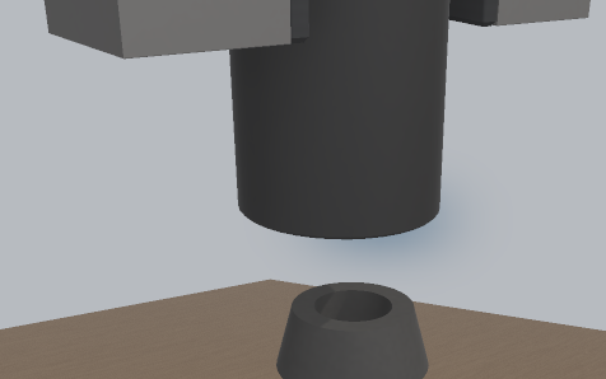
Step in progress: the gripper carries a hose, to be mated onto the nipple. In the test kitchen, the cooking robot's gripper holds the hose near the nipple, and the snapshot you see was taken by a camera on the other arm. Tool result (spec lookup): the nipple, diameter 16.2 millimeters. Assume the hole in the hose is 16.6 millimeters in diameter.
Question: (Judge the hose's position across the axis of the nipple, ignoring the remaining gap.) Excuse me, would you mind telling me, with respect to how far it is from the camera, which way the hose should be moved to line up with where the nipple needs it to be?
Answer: Nearer the camera
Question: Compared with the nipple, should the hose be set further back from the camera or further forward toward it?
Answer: Further forward
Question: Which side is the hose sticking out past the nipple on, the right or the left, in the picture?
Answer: left
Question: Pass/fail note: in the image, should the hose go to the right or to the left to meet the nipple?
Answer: To the right
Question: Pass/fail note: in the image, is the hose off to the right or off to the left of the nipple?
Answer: Off to the left
